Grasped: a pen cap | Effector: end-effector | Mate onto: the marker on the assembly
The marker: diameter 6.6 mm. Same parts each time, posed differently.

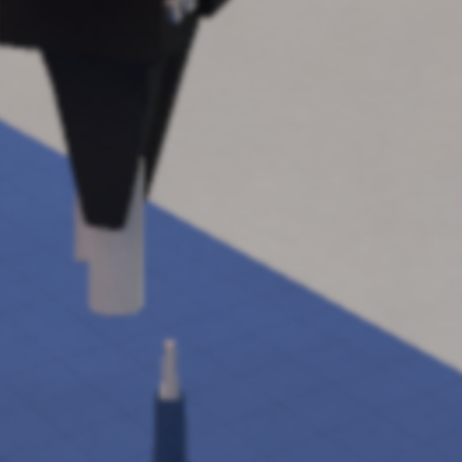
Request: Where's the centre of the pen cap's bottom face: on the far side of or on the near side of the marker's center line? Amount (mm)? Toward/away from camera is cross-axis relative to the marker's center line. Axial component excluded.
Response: Far side, 3.9 mm
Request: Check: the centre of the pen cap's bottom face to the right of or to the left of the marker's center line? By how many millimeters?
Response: Left, 9.8 mm
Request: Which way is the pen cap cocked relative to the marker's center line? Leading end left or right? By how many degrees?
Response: Left, 1°
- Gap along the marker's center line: 5.7 mm

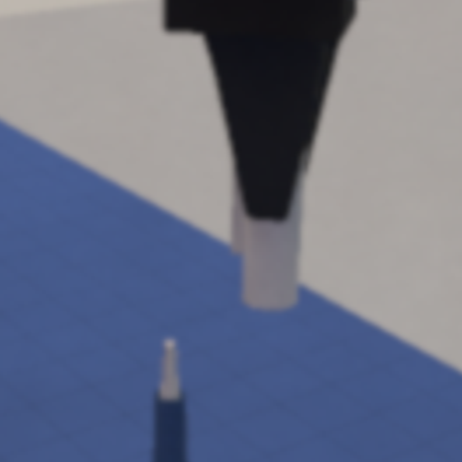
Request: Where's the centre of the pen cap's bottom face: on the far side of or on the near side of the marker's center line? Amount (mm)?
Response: Near side, 3.6 mm
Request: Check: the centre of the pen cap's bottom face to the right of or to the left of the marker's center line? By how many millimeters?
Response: Right, 17.8 mm
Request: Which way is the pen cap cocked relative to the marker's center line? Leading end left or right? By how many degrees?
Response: Left, 1°
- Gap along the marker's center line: 10.7 mm

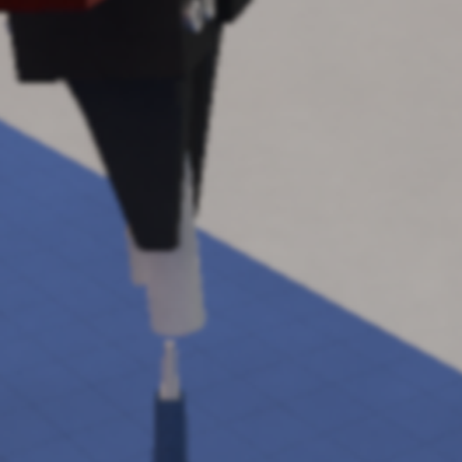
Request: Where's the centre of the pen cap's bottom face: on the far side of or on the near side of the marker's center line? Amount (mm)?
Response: Near side, 0.4 mm
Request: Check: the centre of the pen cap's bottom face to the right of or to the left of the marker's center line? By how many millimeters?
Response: Right, 1.5 mm
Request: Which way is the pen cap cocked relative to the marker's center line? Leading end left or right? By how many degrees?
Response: Right, 6°
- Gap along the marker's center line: 4.0 mm

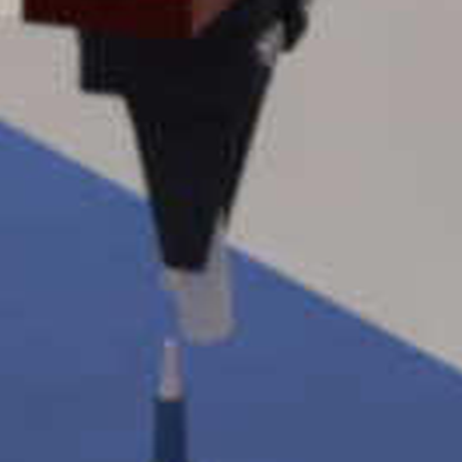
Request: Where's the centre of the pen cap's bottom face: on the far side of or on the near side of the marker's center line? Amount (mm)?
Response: Far side, 4.2 mm
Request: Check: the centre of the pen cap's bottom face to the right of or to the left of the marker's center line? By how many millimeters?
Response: Right, 6.7 mm
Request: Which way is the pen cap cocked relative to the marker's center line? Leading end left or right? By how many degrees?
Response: Right, 6°
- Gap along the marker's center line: 1.0 mm

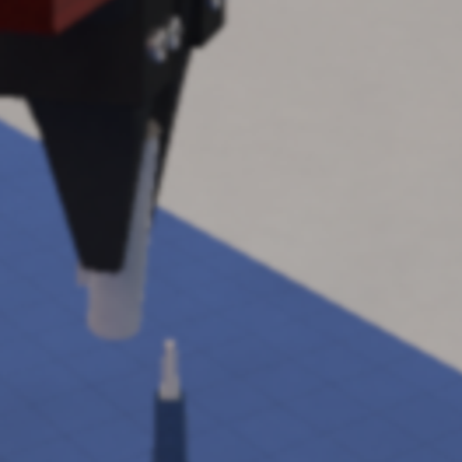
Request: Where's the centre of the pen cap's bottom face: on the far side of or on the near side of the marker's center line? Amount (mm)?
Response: Far side, 5.6 mm
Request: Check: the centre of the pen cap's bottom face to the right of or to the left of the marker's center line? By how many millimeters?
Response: Left, 10.3 mm
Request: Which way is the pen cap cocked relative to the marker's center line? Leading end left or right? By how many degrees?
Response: Left, 5°
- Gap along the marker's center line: 1.3 mm

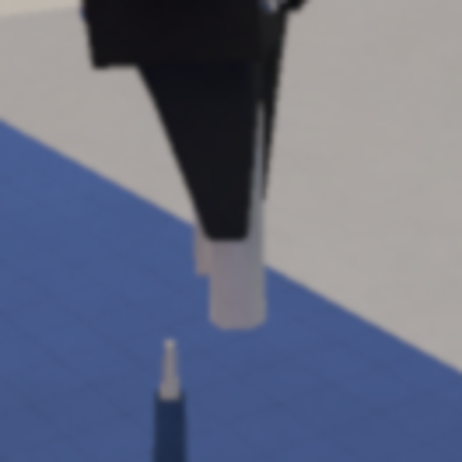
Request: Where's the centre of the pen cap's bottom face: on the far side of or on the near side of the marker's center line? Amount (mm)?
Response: Near side, 2.5 mm
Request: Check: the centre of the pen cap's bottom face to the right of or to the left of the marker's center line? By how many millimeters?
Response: Right, 12.3 mm
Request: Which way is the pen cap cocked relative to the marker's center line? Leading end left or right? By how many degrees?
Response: Right, 2°
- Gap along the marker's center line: 6.2 mm
